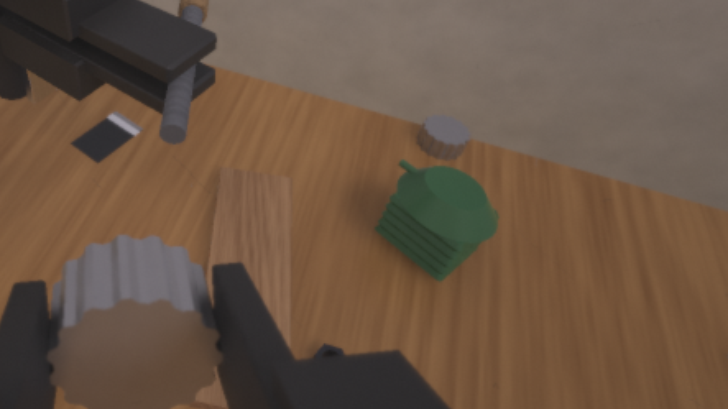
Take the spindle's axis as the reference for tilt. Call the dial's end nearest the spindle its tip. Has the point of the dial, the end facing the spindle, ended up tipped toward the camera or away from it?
Away from it
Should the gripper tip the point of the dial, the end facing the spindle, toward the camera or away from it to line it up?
Toward the camera
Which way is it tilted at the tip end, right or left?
left
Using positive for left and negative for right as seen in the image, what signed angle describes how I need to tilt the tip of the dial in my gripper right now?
-11°
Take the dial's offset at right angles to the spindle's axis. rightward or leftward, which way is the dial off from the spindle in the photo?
leftward
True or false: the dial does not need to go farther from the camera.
False
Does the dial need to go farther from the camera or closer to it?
Farther from the camera, by 3.7 mm.
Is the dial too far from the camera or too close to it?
Too close to the camera, by 3.7 mm.
